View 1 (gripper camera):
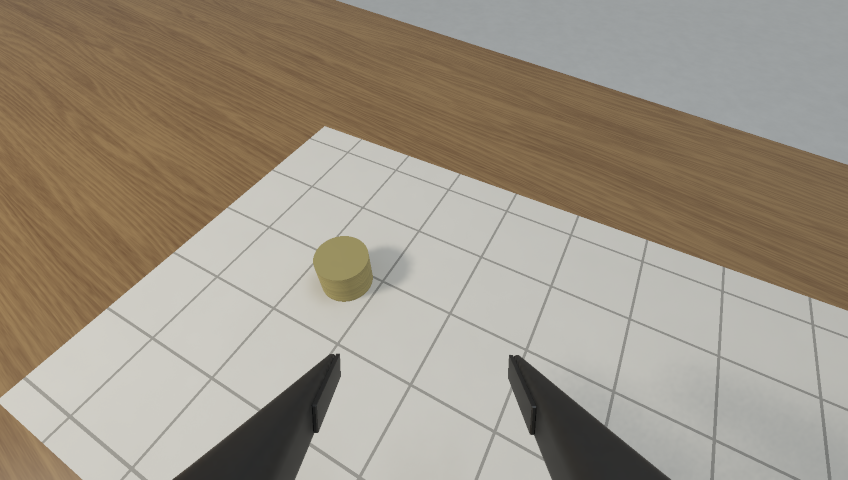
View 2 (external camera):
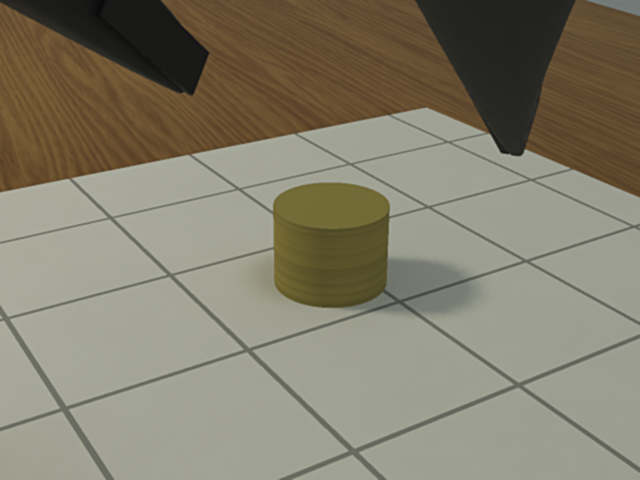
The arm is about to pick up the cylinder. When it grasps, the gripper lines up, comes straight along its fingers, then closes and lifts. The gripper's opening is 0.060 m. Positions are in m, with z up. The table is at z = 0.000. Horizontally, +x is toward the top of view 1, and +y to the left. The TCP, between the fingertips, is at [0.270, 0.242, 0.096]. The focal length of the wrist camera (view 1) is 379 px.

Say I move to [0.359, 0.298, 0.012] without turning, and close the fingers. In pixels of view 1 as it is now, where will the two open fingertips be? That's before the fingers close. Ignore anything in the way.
[297, 281] and [386, 281]

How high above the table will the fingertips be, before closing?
0.012 m

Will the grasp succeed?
Yes.

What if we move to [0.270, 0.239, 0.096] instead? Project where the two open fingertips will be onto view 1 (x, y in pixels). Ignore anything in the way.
[350, 364] and [518, 365]

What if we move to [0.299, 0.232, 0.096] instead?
[374, 294] and [522, 295]

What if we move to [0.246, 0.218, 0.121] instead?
[403, 418] and [628, 419]

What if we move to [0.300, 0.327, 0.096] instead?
[141, 293] and [288, 294]
